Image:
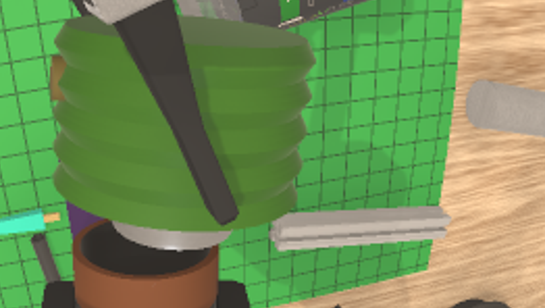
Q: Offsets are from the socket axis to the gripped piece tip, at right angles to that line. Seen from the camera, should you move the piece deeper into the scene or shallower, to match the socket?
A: Shallower
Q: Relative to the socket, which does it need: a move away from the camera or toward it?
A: toward
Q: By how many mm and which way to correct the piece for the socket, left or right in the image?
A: 5.7 mm left
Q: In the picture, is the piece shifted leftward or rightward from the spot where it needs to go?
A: It's shifted rightward.
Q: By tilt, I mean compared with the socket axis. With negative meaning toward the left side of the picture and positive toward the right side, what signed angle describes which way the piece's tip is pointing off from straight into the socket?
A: -4°
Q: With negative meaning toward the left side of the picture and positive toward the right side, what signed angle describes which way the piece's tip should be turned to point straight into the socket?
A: +4°
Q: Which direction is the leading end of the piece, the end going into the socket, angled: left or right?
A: left
